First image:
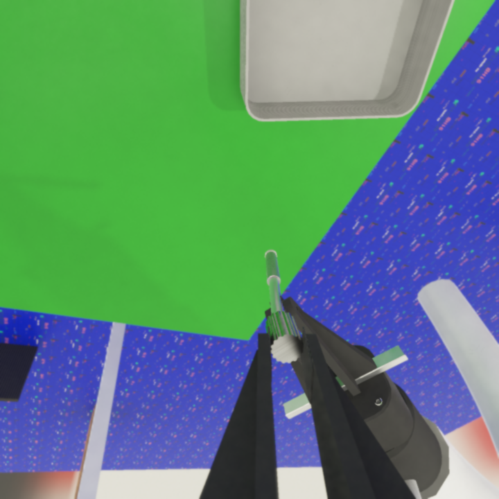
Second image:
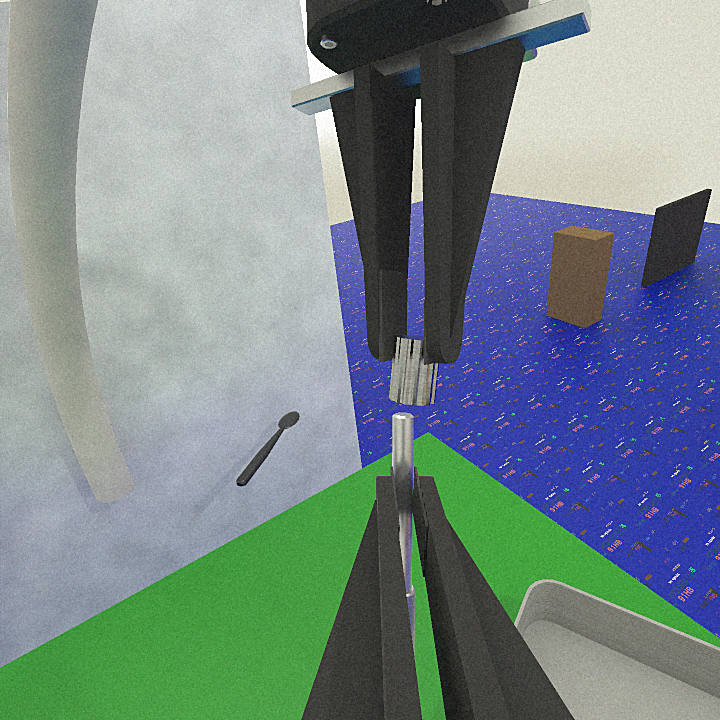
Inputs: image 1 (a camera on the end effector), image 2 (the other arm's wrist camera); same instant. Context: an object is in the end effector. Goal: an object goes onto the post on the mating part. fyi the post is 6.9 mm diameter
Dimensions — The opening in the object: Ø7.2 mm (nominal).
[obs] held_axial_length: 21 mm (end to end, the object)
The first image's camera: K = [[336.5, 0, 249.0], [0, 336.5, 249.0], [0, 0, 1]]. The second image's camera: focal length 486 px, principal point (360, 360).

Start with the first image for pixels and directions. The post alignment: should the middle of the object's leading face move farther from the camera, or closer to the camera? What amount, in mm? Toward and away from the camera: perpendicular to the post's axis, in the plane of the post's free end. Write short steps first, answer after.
The first image: leading end at (280, 324), post at (279, 329)
The second image: leading end at (411, 399), post at (403, 414)
Let g be the gap along the axis, d the offset away from the first image's camera, and s the offset to the right in the first image
s ≈ 0.8 mm
In the first image it looks -2.7 mm out along the axis: 0.54 g + 0.84 d = -2.7
In the second image it looks 4.7 mm out along the axis: 0.98 g - 0.19 d - 0.08 s = 4.7
Solving: g = 3.8 mm, d = -5.6 mm
Answer: 5.6 mm farther

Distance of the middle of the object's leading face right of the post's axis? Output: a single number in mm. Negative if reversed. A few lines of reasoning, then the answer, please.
Leading end at (280, 324), post at (279, 329)
Gap along the axis ≈ 3.8 mm
Pushed straight on, it lands at (279, 320)
Its miss has a component of 1.6 px right
Scale that way ≈ 1.94 px/mm
Offset = 1.6 / 1.94 = 0.8 mm
Answer: 0.8

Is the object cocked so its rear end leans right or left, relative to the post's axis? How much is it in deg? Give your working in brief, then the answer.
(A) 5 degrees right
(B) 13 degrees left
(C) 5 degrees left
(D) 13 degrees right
Leading end at (280, 324)
20 mm back along its center line: (287, 347)
If it were straight, that would be at (283, 348)
The difference has a component of 4.3 px right
At about 2.24 px/mm, that's 4.3 / 2.24 = 1.9 mm
Its rear end leans asin(1.9 / 20) = 5° that way, so its leading end points left
Answer: A
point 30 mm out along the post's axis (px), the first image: (283, 367)
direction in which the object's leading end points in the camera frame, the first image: [-0.07, -0.33, 0.94]
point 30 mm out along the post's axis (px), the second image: (403, 321)
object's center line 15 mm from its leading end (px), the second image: (416, 355)
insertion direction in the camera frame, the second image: [0.00, 1.00, 0.10]
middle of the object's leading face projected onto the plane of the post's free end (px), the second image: (411, 411)

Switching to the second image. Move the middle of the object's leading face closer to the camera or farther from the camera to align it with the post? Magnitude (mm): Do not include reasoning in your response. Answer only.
5.0 mm closer

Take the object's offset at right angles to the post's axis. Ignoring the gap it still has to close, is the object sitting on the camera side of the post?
No
